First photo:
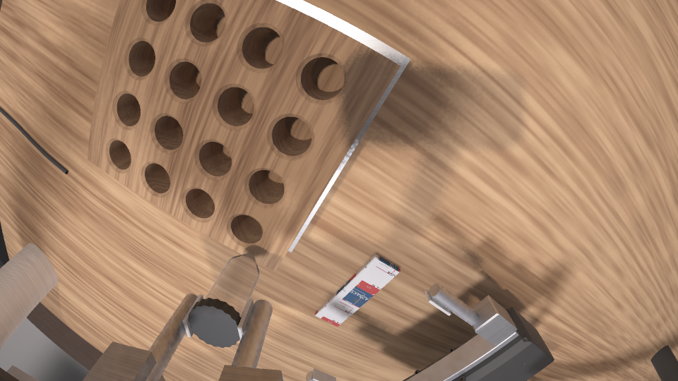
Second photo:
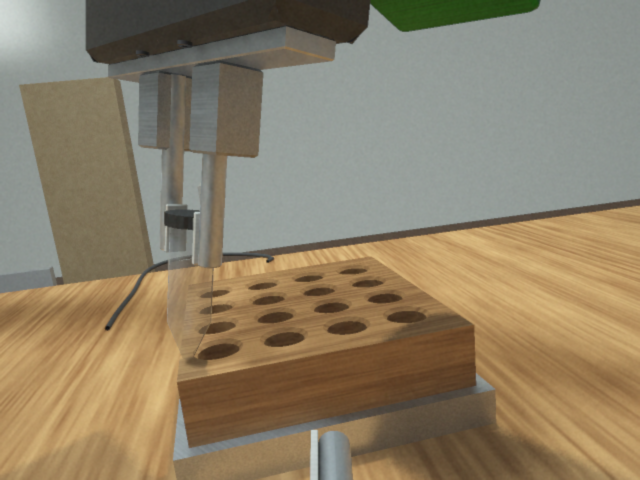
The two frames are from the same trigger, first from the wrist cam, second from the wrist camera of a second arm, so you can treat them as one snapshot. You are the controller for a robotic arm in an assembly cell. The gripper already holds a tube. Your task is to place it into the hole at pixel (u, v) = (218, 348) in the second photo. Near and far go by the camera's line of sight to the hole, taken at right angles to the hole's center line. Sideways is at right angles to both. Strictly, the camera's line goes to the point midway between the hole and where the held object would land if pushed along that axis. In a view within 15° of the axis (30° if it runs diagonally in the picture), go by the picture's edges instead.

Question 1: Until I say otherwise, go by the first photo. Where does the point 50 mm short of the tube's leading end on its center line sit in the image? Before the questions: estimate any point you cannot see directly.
x=222, y=311

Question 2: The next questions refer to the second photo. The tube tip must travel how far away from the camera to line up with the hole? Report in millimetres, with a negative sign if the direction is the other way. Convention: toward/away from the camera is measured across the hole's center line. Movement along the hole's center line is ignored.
+8

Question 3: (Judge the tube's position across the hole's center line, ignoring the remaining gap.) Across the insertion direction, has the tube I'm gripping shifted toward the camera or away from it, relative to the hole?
It has shifted toward the camera.

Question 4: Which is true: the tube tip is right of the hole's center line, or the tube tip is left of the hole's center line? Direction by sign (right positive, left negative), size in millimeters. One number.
-13

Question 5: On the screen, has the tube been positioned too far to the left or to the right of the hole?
It has been positioned too far to the left.

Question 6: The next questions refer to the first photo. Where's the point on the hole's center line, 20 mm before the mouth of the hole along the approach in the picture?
x=231, y=253

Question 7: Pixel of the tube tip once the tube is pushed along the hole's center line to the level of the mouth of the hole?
x=251, y=253

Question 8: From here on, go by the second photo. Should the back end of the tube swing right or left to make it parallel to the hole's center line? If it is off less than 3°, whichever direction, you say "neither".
left

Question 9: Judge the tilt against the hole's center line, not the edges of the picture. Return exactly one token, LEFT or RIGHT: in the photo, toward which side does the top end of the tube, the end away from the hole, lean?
RIGHT

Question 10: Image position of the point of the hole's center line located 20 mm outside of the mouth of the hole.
x=211, y=306

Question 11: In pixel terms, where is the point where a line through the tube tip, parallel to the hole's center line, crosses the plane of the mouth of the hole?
x=188, y=361

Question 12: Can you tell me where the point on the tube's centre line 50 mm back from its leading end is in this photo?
x=192, y=240

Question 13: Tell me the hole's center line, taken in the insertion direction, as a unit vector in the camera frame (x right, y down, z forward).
[0.10, 0.97, 0.22]

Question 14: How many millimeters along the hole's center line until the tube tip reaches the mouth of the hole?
2 mm

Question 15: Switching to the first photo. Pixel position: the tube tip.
x=250, y=256

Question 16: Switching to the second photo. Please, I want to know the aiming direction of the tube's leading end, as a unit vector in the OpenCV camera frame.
[-0.08, 0.98, 0.18]

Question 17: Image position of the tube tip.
x=187, y=357

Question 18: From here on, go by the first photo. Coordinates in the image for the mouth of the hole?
x=245, y=231

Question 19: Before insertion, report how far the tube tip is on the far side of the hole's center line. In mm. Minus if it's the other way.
+12

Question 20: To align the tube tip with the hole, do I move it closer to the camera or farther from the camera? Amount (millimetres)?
closer, 12 mm

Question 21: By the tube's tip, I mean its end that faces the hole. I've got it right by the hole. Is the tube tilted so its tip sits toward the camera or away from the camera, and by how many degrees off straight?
Tip away from the camera, 11°
